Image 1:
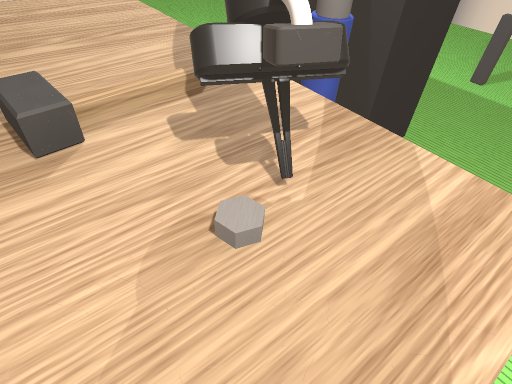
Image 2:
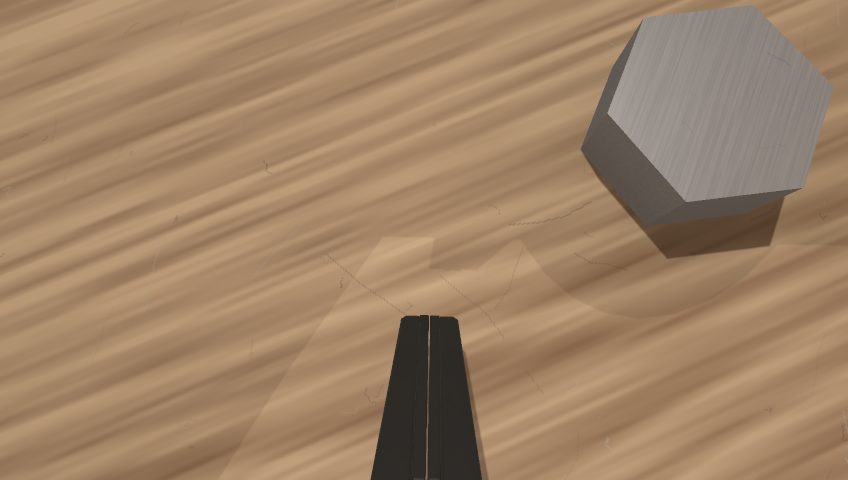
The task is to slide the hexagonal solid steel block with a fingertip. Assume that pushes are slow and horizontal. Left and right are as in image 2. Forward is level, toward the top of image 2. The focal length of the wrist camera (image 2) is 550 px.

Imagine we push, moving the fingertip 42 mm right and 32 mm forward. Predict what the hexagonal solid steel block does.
It slides along with almost no turn.
